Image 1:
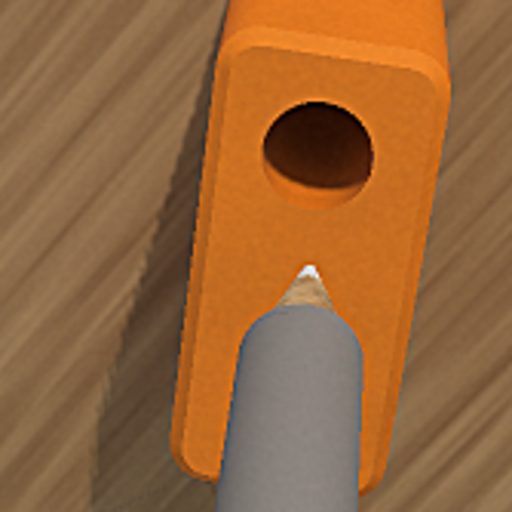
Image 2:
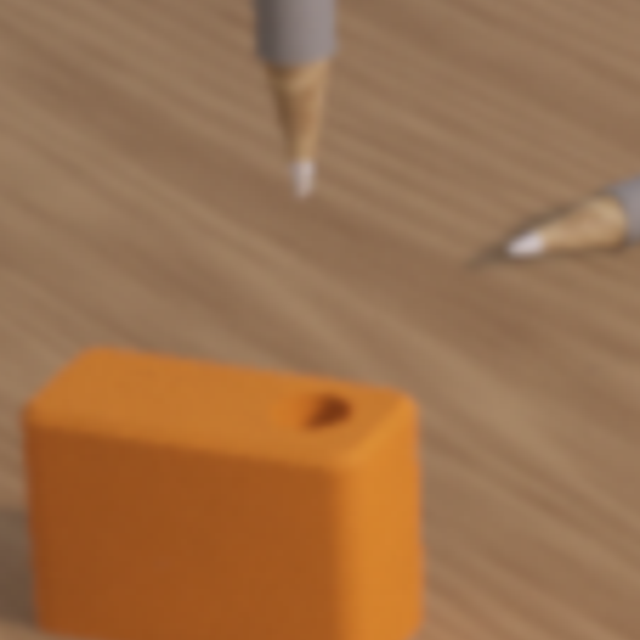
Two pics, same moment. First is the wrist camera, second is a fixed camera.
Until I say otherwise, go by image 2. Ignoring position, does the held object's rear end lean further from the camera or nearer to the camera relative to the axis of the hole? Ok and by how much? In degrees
1 deg further

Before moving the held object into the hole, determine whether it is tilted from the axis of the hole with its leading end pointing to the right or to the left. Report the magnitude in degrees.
0 deg

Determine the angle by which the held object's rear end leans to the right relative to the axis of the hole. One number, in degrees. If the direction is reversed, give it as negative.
0

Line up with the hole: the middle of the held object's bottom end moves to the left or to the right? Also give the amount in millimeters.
0 mm
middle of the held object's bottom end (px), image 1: (309, 269)
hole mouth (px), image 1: (317, 156)
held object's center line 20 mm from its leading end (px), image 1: (300, 363)
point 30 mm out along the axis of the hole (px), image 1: (309, 267)
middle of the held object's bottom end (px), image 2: (302, 194)
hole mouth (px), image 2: (310, 411)
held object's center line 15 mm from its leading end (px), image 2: (297, 86)
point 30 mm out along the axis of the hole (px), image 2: (301, 202)
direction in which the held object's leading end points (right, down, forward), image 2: [0.05, 0.86, 0.50]
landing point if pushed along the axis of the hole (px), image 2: (312, 411)
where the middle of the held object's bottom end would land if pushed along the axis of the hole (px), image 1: (317, 153)
